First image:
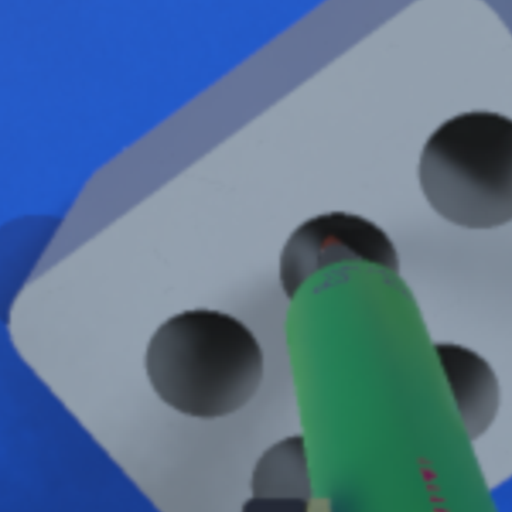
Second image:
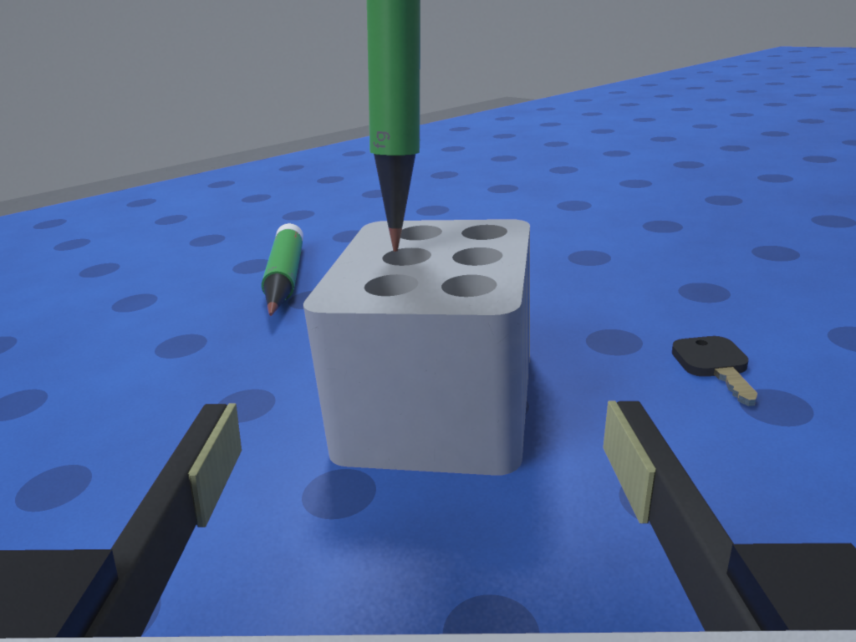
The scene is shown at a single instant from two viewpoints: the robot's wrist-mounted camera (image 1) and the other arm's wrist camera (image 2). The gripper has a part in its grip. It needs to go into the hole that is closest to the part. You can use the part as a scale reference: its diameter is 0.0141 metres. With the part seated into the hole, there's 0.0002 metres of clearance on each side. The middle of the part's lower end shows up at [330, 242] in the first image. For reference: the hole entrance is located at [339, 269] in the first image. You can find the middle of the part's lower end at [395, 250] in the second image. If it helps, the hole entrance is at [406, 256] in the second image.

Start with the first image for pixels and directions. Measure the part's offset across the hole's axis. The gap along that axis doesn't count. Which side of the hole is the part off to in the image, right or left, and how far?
Left, 1.5 mm
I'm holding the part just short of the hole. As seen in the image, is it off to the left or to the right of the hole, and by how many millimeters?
To the left, 1.5 mm
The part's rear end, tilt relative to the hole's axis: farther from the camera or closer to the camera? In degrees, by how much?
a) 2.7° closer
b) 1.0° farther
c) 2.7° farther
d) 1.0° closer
a
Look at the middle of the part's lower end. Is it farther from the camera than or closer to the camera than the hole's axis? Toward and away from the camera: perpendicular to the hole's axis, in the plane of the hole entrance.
closer
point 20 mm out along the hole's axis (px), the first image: [330, 332]
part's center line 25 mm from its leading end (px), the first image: [350, 313]
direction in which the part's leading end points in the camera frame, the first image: [-0.14, -0.34, 0.93]
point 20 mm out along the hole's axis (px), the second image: [400, 189]
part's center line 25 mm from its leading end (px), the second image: [394, 164]
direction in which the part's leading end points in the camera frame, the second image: [-0.01, 0.93, 0.36]
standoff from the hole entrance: 1.1 mm
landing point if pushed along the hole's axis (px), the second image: [395, 254]
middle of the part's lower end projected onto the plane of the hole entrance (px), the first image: [331, 239]
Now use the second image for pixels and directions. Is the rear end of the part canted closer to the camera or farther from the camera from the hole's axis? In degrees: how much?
6.1° farther
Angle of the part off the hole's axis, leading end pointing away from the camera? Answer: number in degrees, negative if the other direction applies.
-6.1
